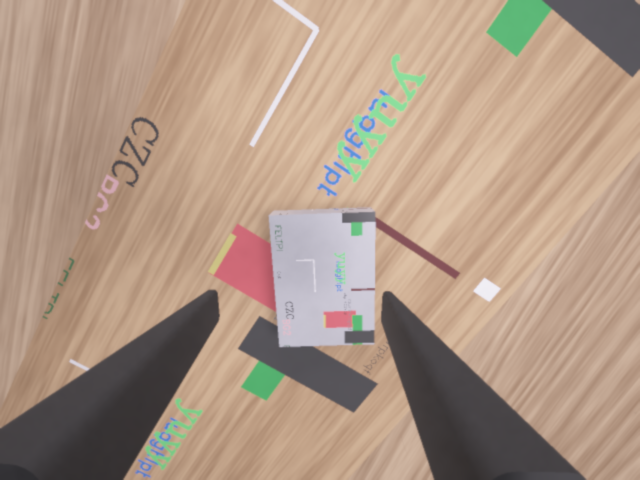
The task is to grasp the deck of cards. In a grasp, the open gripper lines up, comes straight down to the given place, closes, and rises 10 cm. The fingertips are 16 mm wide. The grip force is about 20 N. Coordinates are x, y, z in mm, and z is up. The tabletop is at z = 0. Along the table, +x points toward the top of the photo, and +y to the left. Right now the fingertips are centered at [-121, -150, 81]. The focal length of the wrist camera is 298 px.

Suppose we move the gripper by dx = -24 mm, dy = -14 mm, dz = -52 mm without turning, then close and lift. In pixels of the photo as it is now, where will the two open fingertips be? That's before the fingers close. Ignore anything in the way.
[270, 301] and [385, 302]

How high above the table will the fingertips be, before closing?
29 mm

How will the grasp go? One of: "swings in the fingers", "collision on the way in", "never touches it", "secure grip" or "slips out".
never touches it

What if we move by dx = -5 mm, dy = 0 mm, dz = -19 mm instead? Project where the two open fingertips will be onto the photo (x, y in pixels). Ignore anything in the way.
[232, 296] and [374, 298]

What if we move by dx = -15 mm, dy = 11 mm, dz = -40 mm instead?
[225, 297] and [349, 298]

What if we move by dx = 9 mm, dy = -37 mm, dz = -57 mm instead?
[305, 251] and [422, 252]

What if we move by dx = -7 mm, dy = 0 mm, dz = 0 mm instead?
[220, 318] and [380, 320]
